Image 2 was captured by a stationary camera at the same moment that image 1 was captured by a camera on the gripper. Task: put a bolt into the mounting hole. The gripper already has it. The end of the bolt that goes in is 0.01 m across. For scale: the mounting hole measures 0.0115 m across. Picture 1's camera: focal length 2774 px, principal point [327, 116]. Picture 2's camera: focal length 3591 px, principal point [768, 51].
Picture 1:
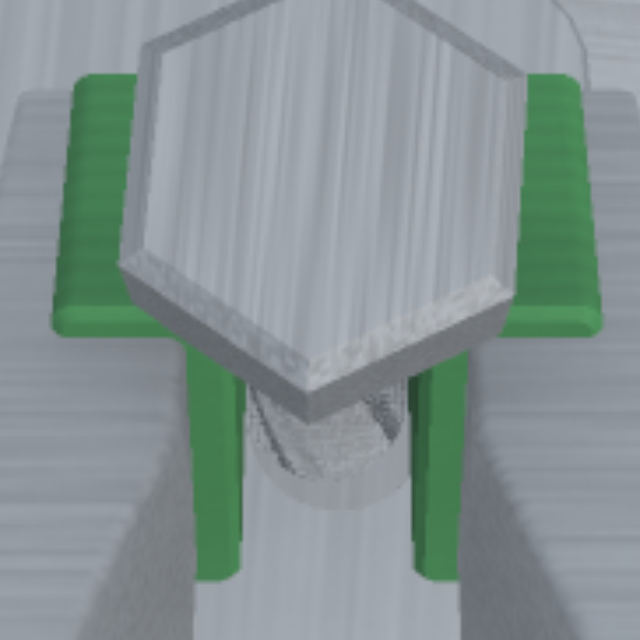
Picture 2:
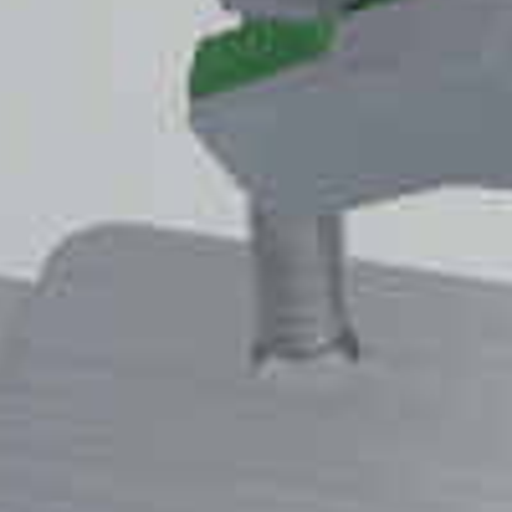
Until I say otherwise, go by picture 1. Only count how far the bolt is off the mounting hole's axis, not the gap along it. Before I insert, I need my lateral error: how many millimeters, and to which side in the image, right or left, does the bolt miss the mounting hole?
1 mm, left
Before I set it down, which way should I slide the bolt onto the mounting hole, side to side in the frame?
Right
